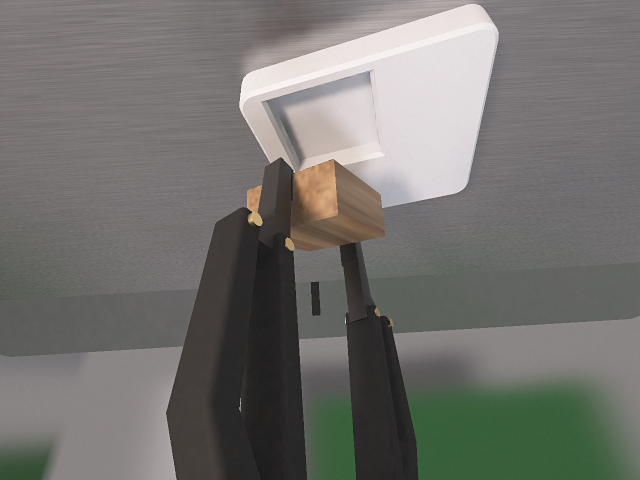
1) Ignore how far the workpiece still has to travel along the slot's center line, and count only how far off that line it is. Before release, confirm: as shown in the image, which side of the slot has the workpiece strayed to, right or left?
Left
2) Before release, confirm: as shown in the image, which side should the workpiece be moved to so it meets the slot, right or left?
Right
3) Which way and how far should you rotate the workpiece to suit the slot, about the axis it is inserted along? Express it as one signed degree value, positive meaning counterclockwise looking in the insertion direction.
-19°
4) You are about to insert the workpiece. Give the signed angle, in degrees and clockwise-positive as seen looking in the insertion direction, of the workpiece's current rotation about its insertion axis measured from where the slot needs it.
-19°
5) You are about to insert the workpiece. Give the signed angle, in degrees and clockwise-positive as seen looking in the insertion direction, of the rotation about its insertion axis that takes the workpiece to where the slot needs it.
+19°
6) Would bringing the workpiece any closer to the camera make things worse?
No
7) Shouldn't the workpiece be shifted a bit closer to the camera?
Yes
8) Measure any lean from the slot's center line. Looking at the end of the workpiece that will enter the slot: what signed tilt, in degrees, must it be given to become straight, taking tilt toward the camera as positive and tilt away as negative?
-17°
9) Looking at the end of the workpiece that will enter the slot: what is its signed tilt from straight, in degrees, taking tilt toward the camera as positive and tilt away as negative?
17°
